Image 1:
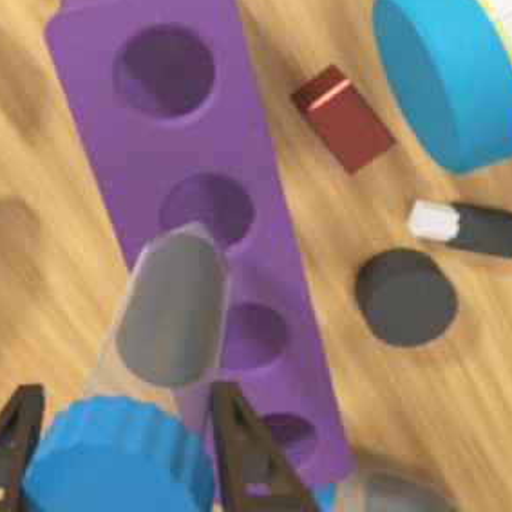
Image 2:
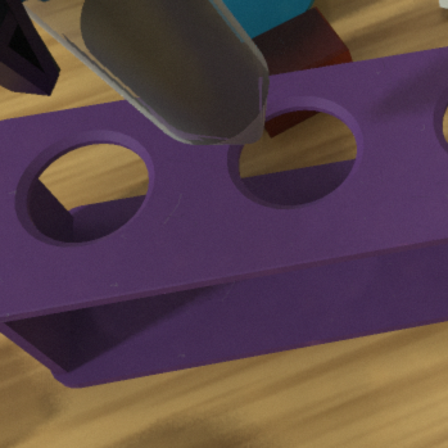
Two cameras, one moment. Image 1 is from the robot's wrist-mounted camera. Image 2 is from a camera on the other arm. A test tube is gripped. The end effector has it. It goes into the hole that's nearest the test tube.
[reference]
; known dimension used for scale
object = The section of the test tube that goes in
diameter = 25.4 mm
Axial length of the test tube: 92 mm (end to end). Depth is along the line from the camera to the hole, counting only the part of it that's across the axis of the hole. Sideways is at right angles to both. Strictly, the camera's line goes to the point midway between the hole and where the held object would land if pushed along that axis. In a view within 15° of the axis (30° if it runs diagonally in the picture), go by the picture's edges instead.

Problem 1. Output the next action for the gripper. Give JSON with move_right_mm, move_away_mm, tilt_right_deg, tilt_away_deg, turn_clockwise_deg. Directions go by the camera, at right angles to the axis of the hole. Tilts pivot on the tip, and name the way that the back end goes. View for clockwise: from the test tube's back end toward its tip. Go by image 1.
{"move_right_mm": 4.7, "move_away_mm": 6.1, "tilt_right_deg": 13, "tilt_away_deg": 4, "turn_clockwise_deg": 0}
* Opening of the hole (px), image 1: [210, 218]
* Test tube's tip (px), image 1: [197, 231]
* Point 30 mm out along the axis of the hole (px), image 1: [221, 275]
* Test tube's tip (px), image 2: [249, 130]
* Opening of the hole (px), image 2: [295, 151]
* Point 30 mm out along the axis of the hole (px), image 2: [258, 69]
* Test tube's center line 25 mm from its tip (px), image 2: [203, 81]
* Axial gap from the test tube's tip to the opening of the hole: 15.4 mm
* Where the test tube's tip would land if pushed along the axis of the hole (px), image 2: [269, 169]
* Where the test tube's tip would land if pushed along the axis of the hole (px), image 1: [192, 204]

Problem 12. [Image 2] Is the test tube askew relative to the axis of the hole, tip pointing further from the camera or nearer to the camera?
Further

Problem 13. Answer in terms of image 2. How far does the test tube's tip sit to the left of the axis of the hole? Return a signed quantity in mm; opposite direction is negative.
7.5

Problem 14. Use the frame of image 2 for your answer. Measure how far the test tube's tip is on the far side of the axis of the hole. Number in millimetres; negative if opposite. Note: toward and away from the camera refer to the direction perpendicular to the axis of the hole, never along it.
-2.0

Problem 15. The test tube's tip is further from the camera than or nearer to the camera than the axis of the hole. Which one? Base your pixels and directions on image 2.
Nearer
